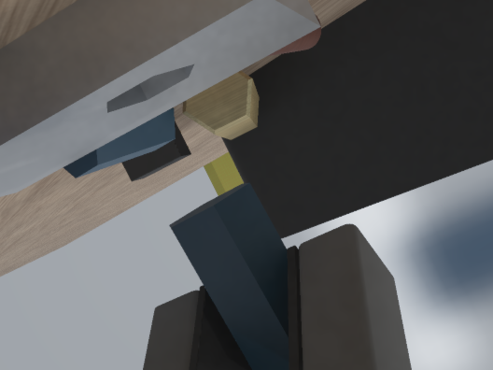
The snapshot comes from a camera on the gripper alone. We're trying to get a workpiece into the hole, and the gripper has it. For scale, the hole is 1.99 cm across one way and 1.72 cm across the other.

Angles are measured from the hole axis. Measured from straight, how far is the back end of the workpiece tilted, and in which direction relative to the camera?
2°, away from the camera
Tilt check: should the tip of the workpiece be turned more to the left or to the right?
right
